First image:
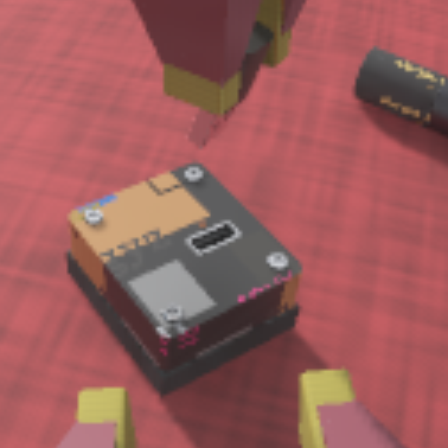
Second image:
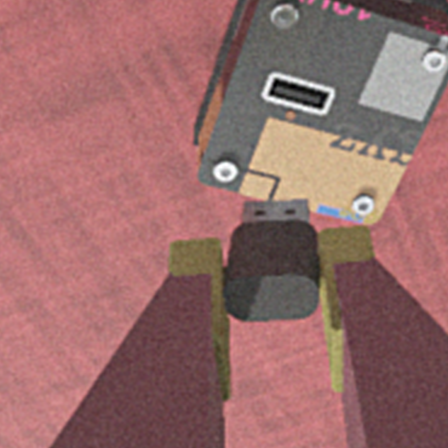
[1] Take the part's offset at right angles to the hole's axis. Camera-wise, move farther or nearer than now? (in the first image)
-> Nearer
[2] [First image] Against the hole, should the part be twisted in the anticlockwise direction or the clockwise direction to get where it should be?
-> clockwise
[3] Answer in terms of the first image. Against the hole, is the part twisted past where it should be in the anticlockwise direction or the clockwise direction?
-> anticlockwise
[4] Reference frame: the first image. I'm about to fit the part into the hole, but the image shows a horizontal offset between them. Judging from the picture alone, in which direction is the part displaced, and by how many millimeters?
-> Left, 4.5 mm.
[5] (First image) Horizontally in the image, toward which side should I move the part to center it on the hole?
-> The right.
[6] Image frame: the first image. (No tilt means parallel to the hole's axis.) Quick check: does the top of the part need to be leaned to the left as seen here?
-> Yes.
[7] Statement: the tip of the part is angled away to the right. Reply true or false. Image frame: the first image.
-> false
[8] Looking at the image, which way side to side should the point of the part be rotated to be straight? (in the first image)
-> Right
